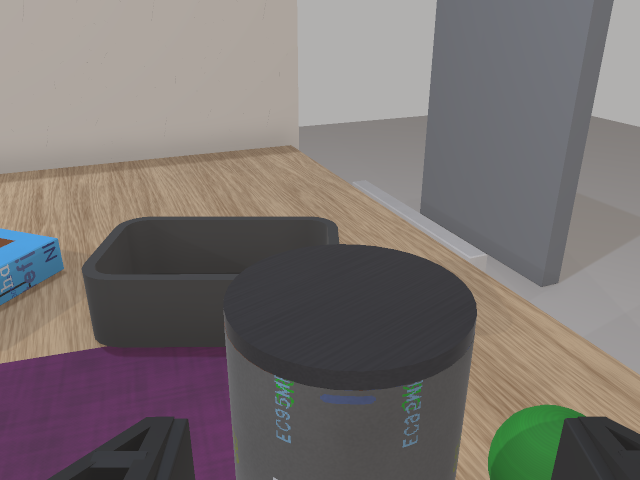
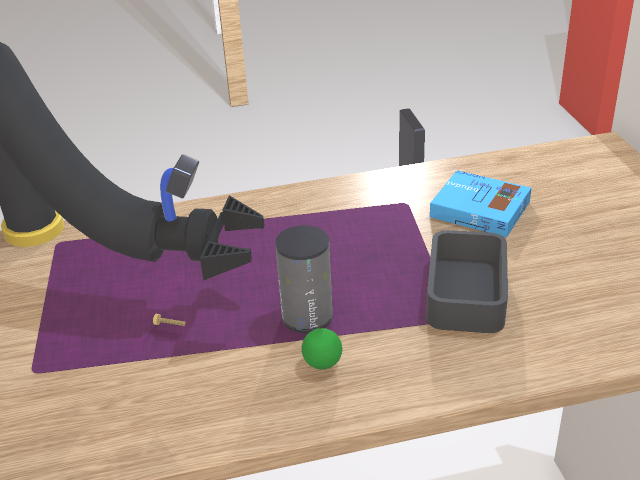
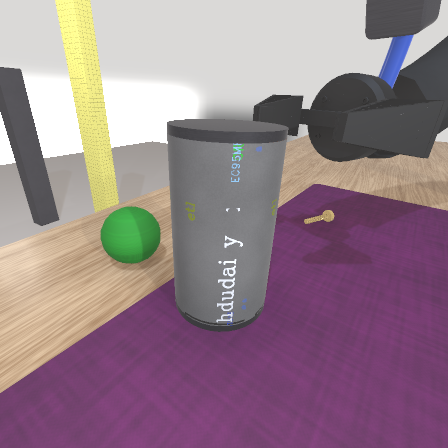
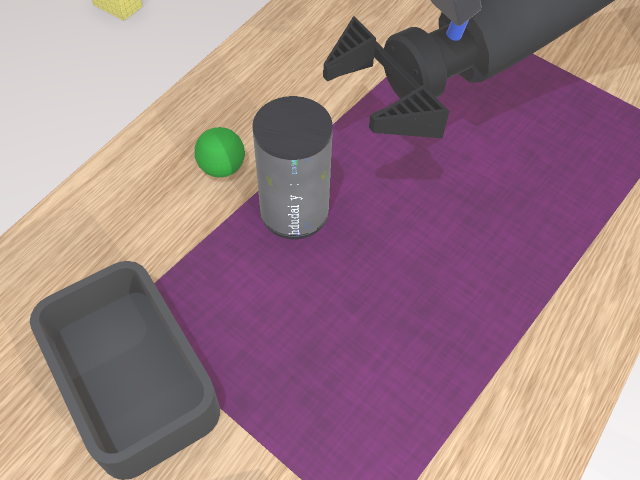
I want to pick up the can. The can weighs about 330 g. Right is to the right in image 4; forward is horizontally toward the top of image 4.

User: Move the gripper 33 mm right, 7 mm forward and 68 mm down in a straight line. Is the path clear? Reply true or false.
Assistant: true
